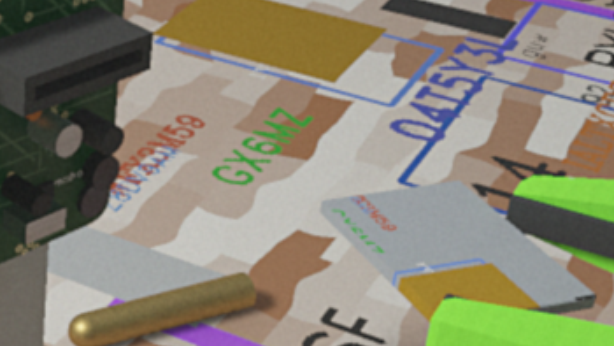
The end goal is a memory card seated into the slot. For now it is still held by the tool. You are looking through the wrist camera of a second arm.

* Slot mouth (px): (90, 73)
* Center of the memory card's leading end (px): (389, 195)
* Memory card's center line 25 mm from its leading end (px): (489, 286)
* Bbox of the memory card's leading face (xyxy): [318, 179, 458, 211]
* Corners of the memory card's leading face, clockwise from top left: (321, 199), (458, 179), (455, 191), (318, 211)
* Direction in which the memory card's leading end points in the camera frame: [-0.29, -0.47, 0.83]
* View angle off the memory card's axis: 47°
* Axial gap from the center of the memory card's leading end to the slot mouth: 48.3 mm
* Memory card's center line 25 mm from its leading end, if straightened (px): (536, 269)
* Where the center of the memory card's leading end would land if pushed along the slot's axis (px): (161, 81)

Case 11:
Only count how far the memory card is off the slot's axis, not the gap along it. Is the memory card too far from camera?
Yes

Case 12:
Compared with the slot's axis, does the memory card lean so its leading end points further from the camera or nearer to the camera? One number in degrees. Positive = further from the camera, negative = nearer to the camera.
17

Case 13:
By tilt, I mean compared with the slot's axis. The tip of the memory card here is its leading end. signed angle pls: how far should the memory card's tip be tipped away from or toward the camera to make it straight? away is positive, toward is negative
-17°

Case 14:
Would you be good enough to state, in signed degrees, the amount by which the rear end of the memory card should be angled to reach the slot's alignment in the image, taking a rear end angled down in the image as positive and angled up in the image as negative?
-12°

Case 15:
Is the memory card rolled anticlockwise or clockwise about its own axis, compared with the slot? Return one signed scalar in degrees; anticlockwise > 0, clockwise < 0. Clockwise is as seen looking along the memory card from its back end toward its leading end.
-1
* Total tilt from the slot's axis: 20°
